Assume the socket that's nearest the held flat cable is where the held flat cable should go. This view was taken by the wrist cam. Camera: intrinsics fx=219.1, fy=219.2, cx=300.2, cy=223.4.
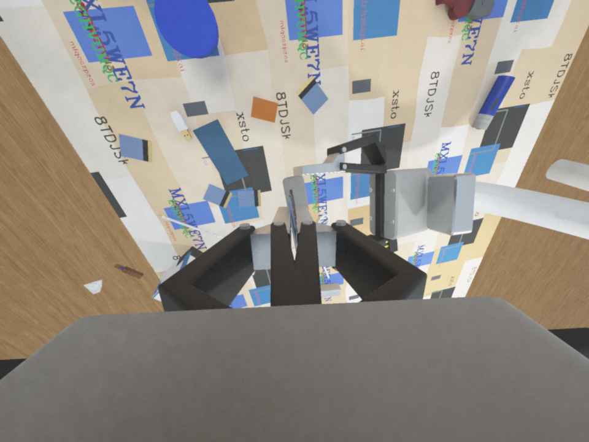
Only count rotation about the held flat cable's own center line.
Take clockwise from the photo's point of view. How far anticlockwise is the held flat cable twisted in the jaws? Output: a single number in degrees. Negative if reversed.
8
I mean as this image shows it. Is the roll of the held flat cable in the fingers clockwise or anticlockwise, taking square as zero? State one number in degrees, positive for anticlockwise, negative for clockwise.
8
